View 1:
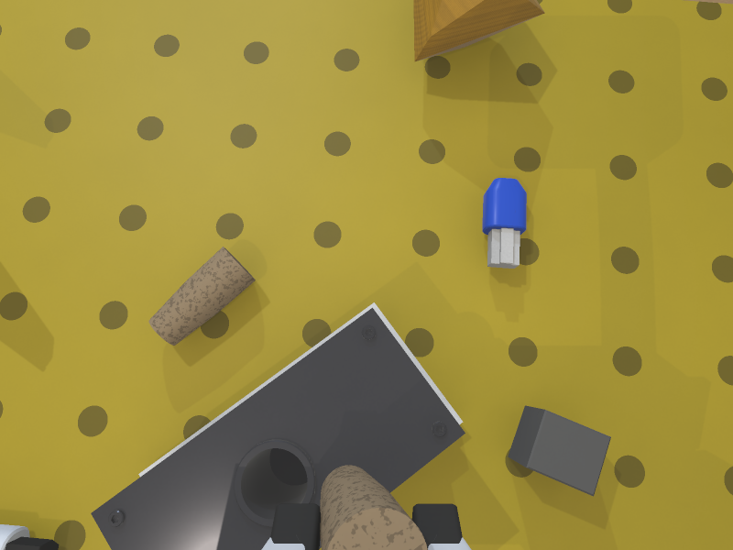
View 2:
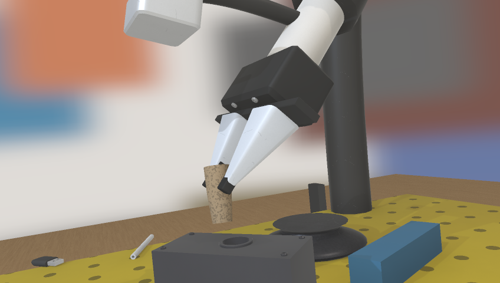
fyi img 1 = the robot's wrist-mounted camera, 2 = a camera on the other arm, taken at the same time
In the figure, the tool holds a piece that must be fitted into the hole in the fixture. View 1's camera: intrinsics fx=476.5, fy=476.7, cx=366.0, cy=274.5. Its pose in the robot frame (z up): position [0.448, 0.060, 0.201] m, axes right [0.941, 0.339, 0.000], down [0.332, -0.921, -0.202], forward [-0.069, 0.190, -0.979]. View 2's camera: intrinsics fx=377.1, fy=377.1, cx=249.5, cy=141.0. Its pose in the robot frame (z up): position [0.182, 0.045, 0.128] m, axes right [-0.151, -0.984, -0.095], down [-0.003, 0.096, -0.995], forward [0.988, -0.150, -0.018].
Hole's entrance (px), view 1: (274, 483)
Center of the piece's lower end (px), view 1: (347, 493)
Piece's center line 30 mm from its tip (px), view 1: (367, 539)
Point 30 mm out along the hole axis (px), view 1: (248, 514)
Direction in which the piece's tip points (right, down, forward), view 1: [-0.17, 0.14, 0.98]
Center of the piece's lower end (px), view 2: (222, 222)
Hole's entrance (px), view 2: (235, 240)
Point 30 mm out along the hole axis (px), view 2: (231, 196)
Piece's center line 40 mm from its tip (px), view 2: (216, 167)
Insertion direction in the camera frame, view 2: [0.09, 1.00, 0.02]
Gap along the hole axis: 9.0 mm
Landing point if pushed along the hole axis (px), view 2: (223, 234)
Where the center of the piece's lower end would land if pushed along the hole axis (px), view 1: (349, 485)
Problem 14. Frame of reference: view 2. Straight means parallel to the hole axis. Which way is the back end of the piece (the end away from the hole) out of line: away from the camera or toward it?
Away from the camera
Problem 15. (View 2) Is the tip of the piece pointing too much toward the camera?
Yes
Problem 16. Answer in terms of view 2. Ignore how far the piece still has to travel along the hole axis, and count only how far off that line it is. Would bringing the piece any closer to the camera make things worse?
No
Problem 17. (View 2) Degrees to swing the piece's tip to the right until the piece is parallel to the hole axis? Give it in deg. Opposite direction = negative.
-0.7
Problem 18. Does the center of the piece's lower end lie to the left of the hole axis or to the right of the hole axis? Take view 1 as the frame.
Right
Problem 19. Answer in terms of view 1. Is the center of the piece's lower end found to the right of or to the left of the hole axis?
Right
